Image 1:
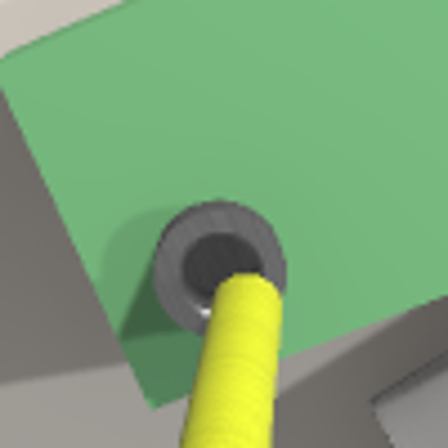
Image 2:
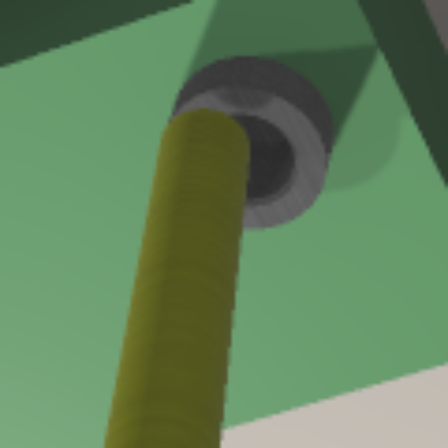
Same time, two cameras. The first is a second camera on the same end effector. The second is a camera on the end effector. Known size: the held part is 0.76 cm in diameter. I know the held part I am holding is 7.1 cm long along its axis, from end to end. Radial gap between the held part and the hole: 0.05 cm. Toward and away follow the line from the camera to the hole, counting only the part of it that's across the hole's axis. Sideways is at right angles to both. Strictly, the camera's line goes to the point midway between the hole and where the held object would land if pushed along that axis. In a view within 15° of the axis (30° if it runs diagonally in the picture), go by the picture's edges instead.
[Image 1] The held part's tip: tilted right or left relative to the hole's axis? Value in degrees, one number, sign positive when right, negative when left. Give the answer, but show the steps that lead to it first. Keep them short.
Tip at (246, 308)
30 mm back along its center line: (230, 411)
If it were straight, that would be at (264, 394)
The difference has a component of 33.9 px left
At about 11.31 px/mm, that's 33.9 / 11.31 = 3.0 mm
Its rear end leans asin(3.0 / 30) = 6° that way, so its tip points right
=> 6
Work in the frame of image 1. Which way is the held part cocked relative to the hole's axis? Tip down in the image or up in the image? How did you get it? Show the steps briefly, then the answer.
Tip at (246, 308)
30 mm back along its center line: (230, 411)
If it were straight, that would be at (264, 394)
The difference has a component of 18.8 px down in the image
At about 10.73 px/mm, that's 18.8 / 10.73 = 1.8 mm
Its rear end leans asin(1.8 / 30) = 3° that way, so its tip points up in the image
=> up
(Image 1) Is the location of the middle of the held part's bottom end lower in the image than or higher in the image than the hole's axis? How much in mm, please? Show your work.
Tip at (246, 308), hole at (220, 275)
Gap along the axis ≈ 3.2 mm
Pushed straight in, it lands at (245, 300)
Its miss has a component of 25.4 px down in the image
Scale that way ≈ 8.87 px/mm
Offset = 25.4 / 8.87 = 2.9 mm
=> lower, 2.9 mm
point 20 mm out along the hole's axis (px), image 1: (228, 323)
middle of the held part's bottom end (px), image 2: (205, 148)
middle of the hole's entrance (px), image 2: (244, 160)
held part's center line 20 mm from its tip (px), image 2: (188, 267)
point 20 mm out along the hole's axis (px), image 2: (207, 288)
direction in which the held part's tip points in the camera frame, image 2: [-0.10, -0.54, 0.84]
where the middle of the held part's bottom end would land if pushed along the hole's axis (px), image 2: (211, 130)
